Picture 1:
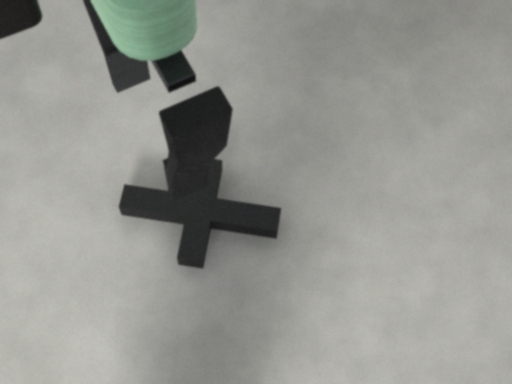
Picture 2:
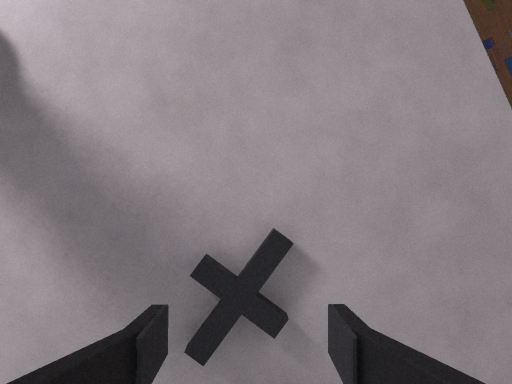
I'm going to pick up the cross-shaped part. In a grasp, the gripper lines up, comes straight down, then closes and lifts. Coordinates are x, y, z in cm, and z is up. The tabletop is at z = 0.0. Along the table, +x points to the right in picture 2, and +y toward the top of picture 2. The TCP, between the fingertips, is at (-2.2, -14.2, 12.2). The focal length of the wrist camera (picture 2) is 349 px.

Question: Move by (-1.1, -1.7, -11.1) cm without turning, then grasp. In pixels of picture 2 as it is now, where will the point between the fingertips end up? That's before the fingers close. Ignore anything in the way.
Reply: (235, 295)

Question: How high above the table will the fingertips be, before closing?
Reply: 1.1 cm

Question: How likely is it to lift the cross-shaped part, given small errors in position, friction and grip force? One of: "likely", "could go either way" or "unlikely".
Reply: could go either way
